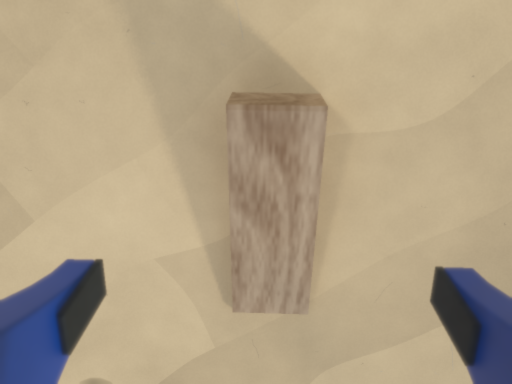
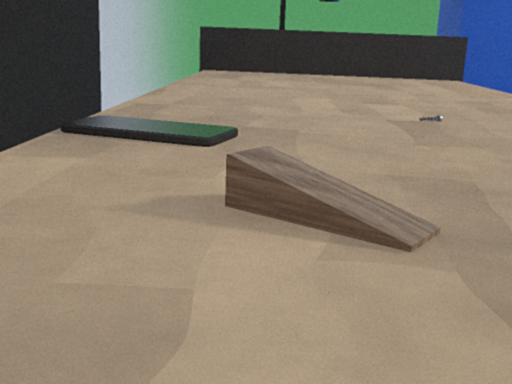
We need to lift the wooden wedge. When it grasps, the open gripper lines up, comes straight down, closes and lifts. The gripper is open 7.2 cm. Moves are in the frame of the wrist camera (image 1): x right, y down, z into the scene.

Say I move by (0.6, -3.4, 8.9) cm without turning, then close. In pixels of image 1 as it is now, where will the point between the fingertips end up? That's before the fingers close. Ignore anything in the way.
(276, 155)

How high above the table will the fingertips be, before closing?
1.4 cm

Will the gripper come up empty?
No
